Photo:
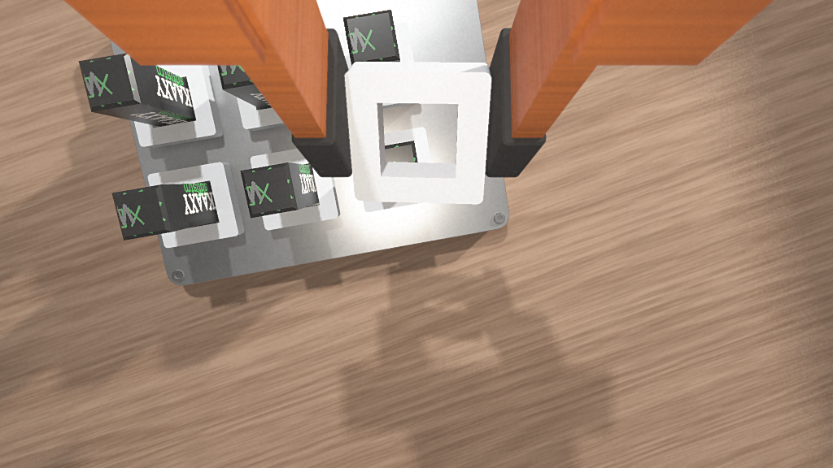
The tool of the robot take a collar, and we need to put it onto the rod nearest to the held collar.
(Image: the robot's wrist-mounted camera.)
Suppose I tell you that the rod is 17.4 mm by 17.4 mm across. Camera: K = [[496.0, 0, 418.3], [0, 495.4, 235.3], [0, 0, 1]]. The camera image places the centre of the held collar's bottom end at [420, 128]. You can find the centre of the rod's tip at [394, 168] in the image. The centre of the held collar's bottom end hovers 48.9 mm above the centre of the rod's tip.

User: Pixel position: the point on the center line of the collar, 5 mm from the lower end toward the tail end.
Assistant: [418, 135]

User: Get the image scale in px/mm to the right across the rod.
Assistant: 2.8

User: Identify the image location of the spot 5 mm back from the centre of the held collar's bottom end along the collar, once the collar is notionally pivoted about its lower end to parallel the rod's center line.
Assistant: [421, 126]

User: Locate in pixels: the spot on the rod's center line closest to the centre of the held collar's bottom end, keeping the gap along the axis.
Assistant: [395, 165]

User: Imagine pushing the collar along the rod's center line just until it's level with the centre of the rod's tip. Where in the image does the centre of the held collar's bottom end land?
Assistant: [413, 141]

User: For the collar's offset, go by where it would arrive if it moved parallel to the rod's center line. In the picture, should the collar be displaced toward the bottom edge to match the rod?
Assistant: Yes

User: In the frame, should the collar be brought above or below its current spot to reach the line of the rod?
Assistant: Below

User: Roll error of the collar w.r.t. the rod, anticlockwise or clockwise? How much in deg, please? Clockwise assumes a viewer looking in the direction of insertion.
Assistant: clockwise, 9.7°

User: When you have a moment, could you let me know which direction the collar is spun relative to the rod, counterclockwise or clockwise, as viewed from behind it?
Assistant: Clockwise

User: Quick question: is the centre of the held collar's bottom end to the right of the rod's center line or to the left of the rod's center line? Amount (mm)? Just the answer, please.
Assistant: right, 7 mm

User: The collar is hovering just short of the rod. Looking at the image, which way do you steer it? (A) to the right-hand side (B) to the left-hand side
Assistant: B

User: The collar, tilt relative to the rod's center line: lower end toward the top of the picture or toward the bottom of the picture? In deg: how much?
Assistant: up, 25.4°

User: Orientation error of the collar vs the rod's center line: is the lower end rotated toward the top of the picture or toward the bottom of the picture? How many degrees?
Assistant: up, 25.4°

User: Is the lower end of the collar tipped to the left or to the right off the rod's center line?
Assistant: right
